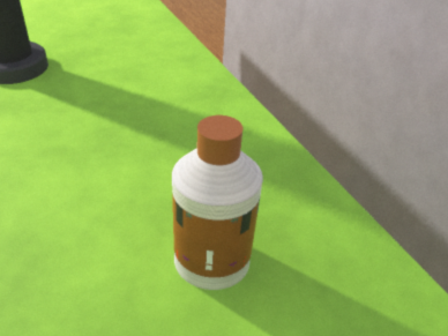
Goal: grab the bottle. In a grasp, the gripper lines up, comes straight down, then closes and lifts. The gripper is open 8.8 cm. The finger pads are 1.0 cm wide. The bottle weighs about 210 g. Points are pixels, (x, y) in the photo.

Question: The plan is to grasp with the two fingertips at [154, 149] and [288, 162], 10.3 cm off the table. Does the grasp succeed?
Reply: Yes
